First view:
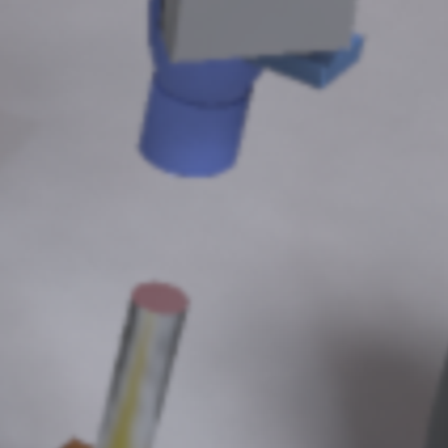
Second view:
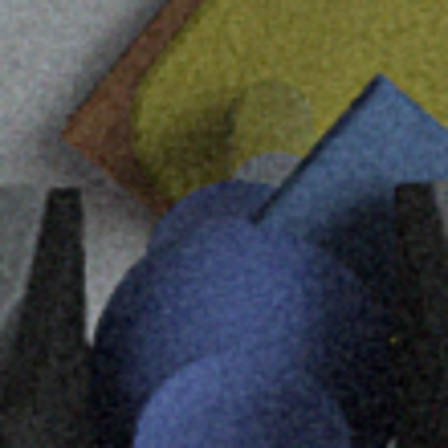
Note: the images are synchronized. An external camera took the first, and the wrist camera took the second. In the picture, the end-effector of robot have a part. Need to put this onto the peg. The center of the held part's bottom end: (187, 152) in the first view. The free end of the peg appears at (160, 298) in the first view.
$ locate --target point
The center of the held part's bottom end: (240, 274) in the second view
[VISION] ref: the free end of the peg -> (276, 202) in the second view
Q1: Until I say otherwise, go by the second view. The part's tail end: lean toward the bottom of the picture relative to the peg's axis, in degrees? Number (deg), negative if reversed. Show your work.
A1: Leading end at (240, 274)
30 mm back along its center line: (242, 416)
If it were straight, that would be at (242, 403)
The difference has a component of 13.2 px toward the bottom of the picture
At about 17.27 px/mm, that's 13.2 / 17.27 = 0.8 mm
Its tail end leans asin(0.8 / 30) = 2° that way, so its leading end points toward the top of the picture
So: 2

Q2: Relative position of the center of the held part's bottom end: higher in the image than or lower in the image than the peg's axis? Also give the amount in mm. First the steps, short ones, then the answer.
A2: Leading end at (240, 274), peg at (276, 202)
Gap along the axis ≈ 21.7 mm
Pushed straight on, it lands at (239, 207)
Its miss has a component of 4.2 px toward the bottom of the picture
Scale that way ≈ 12.67 px/mm
Offset = 4.2 / 12.67 = 0.3 mm
So: Lower, 0.3 mm

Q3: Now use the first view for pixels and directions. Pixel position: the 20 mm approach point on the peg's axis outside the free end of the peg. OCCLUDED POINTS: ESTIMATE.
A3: (190, 175)

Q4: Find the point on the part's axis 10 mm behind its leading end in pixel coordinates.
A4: (201, 88)

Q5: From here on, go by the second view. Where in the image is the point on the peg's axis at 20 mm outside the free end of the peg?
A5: (282, 263)

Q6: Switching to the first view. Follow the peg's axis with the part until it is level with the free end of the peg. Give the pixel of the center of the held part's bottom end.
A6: (154, 286)
